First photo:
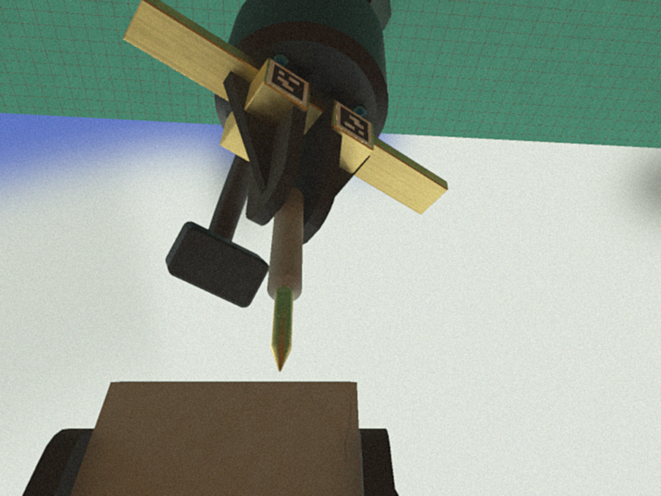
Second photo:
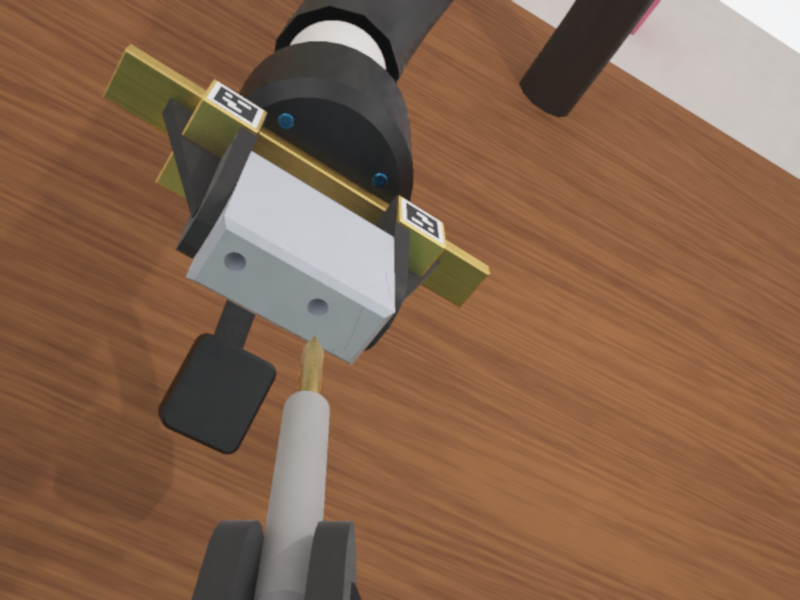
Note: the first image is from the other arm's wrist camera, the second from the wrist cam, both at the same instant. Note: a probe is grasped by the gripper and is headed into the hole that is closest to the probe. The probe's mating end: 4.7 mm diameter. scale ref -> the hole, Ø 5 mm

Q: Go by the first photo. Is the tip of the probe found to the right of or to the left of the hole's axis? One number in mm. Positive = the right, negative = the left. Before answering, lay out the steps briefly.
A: Tip at (279, 370), hole at (272, 411)
Gap along the axis ≈ 9.3 mm
Pushed straight in, it lands at (276, 407)
Its miss has a component of 3.8 px to the right
Scale that way ≈ 5.06 px/mm
Offset = 3.8 / 5.06 = 0.8 mm
Answer: +0.8

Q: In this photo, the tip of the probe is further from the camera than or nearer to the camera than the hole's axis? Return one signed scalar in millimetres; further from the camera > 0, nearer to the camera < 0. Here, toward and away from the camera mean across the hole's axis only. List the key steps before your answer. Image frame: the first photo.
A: The first photo: tip at (279, 370), hole at (272, 411)
The second photo: tip at (314, 336), hole at (317, 307)
Let g be the gap along the axis, d the offset away from the first photo's camera, and s the offset to the right in the first photo
s ≈ 0.8 mm
In the first photo it looks 8.4 mm out along the axis: 0.8 g - 0.6 d = 8.4
In the second photo it looks 6.6 mm out along the axis: 0.55 g - 0.79 d + 0.26 s = 6.6
Solving: g = 9.3 mm, d = -1.6 mm
Answer: -1.6

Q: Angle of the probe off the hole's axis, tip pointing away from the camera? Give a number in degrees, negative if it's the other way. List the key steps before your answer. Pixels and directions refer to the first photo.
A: Tip at (279, 370)
50 mm back along its center line: (287, 244)
If it were straight, that would be at (291, 229)
The difference has a component of 15.4 px further from the camera
At about 2.9 px/mm, that's 15.4 / 2.9 = 5.3 mm
Its tail end leans asin(5.3 / 50) = 6° that way, so its tip points nearer to the camera
Answer: -6

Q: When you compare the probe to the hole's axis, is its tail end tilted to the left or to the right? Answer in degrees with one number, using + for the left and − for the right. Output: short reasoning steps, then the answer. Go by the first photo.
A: Tip at (279, 370)
50 mm back along its center line: (287, 244)
If it were straight, that would be at (291, 229)
The difference has a component of 3.2 px to the left
At about 3.65 px/mm, that's 3.2 / 3.65 = 0.9 mm
Its tail end leans asin(0.9 / 50) = 1° that way, so its tip points to the right
Answer: +1
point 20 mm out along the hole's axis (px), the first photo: (279, 338)
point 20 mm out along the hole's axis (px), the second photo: (310, 358)
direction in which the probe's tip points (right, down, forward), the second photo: [-0.05, -0.44, 0.89]
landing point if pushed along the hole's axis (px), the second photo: (317, 313)

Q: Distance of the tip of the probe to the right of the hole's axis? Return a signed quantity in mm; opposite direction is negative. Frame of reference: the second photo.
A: +0.2

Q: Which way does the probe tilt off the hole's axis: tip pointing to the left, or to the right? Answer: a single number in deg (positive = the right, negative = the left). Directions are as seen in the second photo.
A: -1

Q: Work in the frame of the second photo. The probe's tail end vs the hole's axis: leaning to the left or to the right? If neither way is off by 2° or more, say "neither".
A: neither

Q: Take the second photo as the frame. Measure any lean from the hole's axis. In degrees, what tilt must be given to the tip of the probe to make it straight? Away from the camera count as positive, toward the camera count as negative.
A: -6°

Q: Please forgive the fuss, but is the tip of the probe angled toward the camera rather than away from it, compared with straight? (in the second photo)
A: No
